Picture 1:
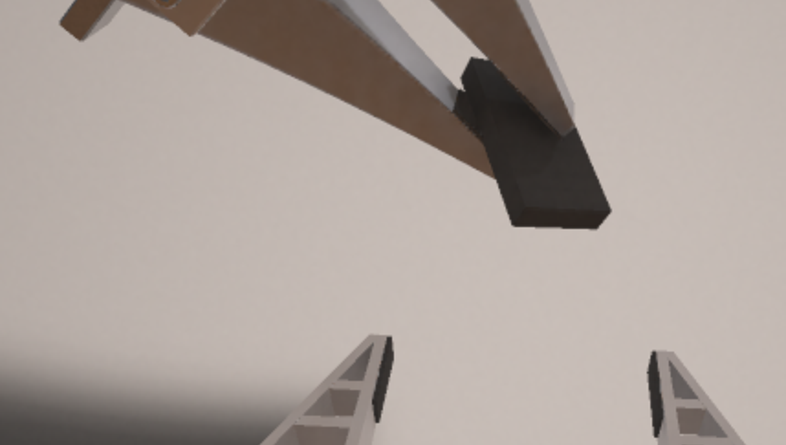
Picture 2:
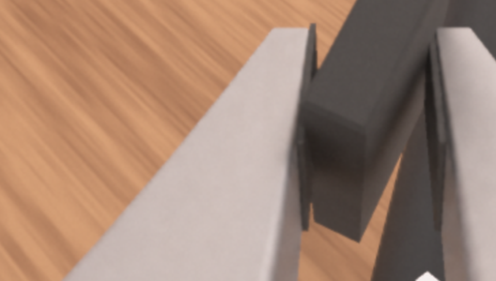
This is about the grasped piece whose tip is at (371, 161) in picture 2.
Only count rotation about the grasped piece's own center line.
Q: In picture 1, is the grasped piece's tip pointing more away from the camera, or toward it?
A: Toward
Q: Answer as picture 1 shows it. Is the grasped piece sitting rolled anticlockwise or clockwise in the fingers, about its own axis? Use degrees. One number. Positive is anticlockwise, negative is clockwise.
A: 25.1
